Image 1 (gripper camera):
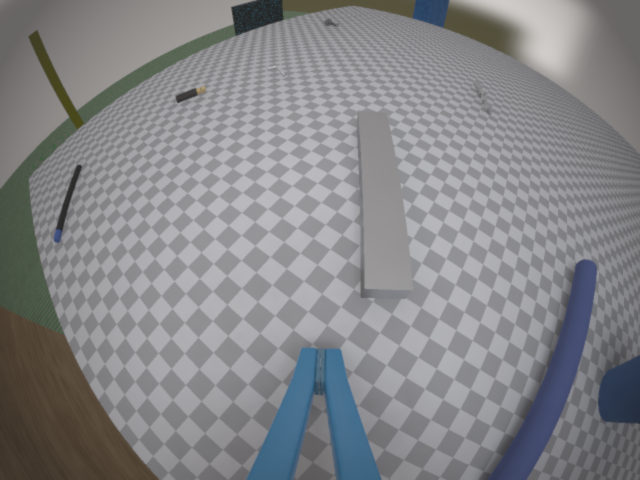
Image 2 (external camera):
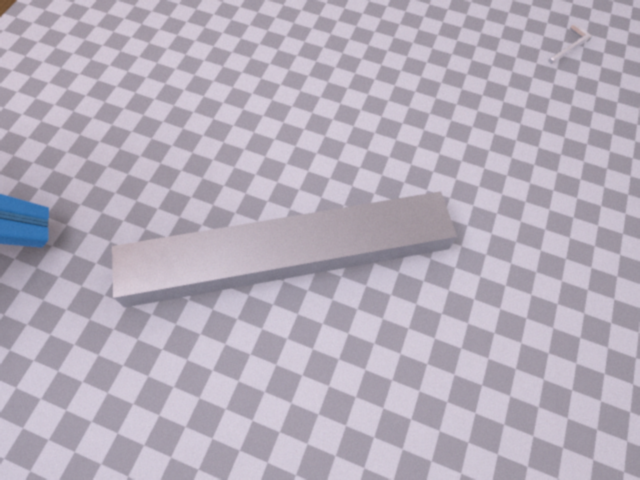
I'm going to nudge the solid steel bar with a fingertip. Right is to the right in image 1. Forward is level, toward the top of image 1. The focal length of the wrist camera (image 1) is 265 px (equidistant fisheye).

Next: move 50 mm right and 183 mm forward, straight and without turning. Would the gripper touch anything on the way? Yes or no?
Yes

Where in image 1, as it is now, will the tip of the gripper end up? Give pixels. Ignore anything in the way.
(376, 130)

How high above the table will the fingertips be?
9 mm
